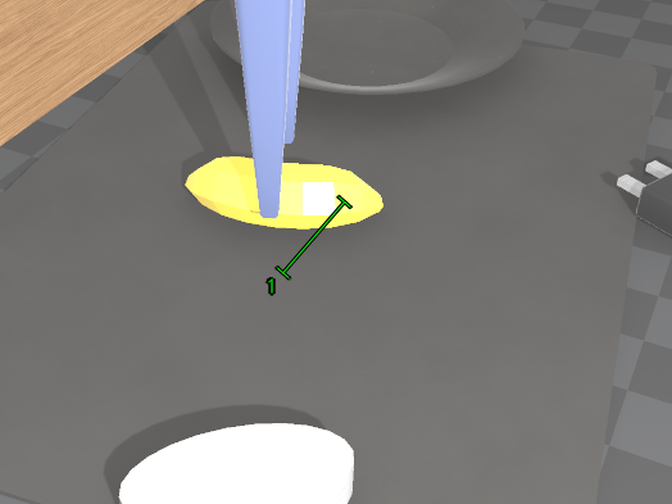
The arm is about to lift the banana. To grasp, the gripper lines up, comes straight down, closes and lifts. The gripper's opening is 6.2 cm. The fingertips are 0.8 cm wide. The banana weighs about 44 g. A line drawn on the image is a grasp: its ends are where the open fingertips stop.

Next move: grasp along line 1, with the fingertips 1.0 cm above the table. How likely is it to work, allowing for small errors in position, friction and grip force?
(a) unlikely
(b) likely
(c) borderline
a
